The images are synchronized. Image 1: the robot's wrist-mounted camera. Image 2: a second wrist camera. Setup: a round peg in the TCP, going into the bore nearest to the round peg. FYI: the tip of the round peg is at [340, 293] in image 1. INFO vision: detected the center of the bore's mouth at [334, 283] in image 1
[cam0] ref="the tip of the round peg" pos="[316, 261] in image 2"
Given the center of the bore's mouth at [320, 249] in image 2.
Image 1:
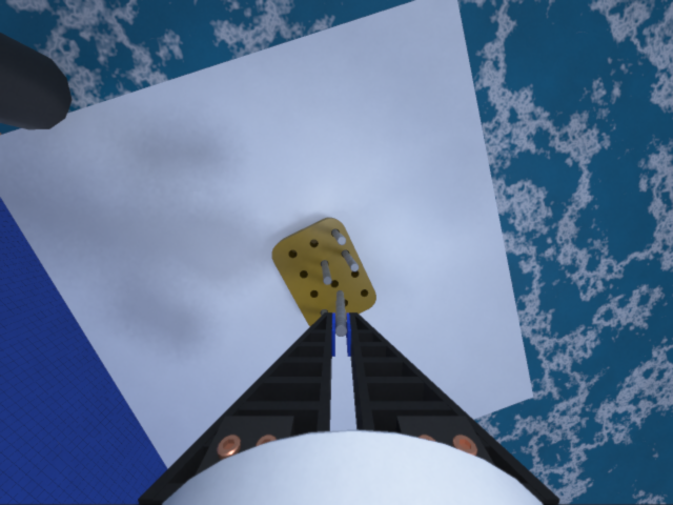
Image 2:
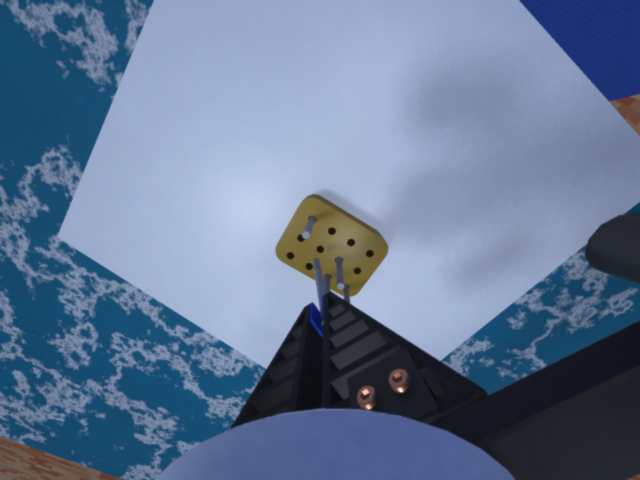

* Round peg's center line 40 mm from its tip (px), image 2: [321, 287]
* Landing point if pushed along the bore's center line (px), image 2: [318, 250]
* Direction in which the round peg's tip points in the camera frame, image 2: [-0.09, -0.34, 0.94]
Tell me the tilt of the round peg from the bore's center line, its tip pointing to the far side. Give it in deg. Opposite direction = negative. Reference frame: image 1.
8
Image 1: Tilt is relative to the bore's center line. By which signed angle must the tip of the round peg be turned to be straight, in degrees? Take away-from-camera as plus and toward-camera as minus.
-8°
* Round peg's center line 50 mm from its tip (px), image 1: [340, 315]
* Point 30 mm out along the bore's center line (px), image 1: [338, 296]
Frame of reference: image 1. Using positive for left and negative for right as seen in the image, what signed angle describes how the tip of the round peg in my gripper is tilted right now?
-4°
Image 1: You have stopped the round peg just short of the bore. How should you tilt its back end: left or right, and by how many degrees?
Right, 4°
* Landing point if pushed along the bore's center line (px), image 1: [337, 283]
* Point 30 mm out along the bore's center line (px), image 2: [318, 262]
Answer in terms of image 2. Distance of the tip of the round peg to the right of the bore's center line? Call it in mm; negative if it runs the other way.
-1.6
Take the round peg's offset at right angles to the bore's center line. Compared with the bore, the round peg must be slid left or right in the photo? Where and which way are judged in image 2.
Right
